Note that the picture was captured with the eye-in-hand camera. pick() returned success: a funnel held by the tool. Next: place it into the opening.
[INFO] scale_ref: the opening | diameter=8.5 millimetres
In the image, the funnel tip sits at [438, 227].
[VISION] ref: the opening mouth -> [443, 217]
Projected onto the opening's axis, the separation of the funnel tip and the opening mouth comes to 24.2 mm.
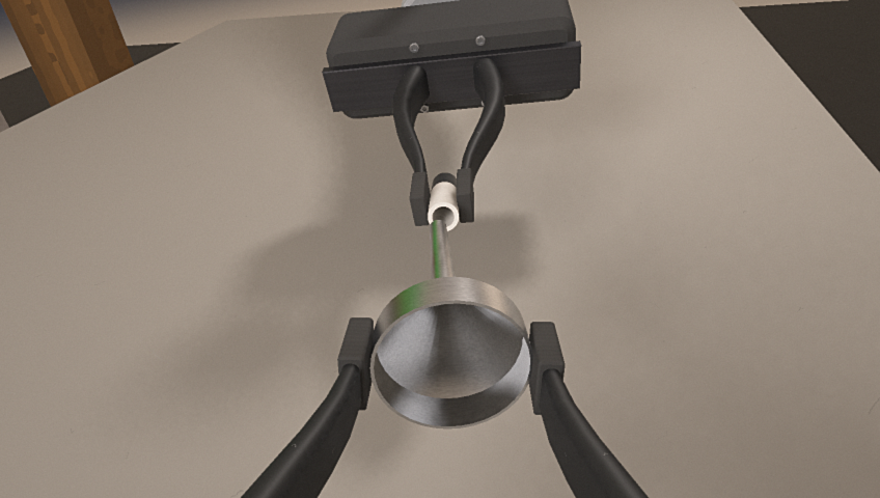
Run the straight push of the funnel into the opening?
Not yet. Tilt the funnel's back end 5° left and 7° closer to the camera, pivoting on its tip. Move the funnel 1.6 mm right and 4.1 mm farther from the camera. Then push it straight in.
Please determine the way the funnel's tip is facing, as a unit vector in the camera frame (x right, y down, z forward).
[-0.05, -0.48, 0.88]
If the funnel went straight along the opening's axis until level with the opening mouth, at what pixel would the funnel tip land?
[439, 206]
